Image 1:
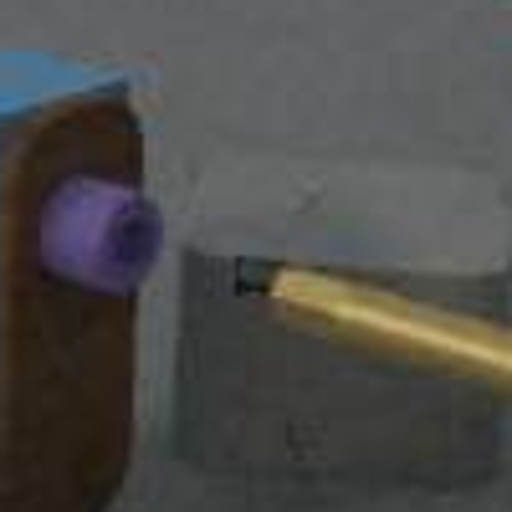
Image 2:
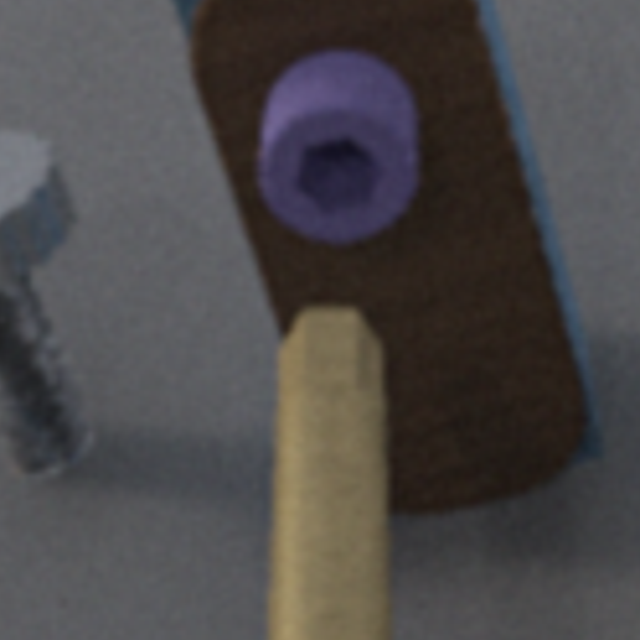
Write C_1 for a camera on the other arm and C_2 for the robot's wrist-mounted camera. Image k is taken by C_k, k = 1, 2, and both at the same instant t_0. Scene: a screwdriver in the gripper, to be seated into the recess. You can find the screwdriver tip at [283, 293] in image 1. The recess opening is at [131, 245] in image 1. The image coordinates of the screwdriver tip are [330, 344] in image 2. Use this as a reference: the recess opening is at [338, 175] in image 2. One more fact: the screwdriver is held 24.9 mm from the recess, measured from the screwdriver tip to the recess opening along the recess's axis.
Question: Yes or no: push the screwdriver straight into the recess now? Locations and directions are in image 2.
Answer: No. Roll the screwdriver 15° counterclockwise, as seen from its back end. Then guide it straight in.
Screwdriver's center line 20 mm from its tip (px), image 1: [418, 335]
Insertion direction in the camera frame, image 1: [-0.76, -0.18, 0.62]
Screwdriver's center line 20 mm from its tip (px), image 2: [330, 522]
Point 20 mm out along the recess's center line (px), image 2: [332, 307]
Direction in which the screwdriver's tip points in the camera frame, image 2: [-0.06, -0.37, 0.93]
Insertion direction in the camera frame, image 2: [-0.03, -0.37, 0.93]
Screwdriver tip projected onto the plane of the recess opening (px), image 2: [338, 174]
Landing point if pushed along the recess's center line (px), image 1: [131, 244]
